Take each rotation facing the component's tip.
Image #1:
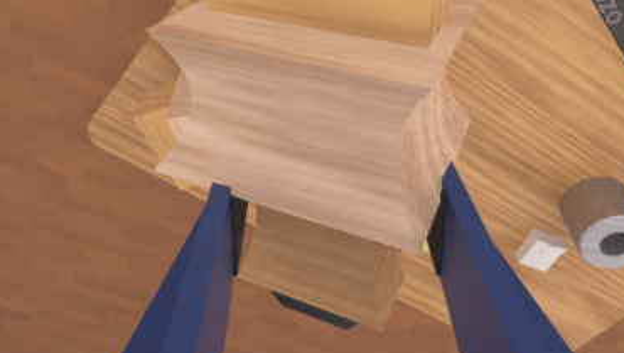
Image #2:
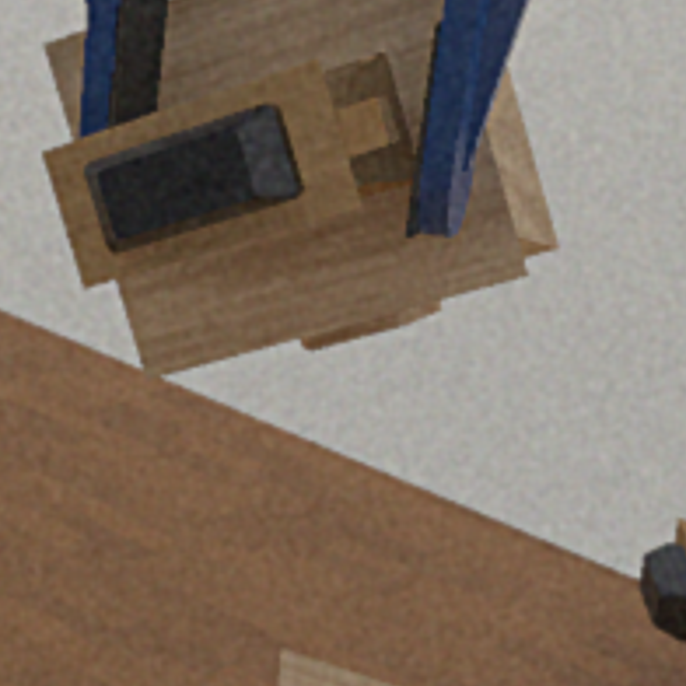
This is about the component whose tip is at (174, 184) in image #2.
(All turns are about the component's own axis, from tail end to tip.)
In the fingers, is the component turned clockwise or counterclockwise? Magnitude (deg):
25° counterclockwise
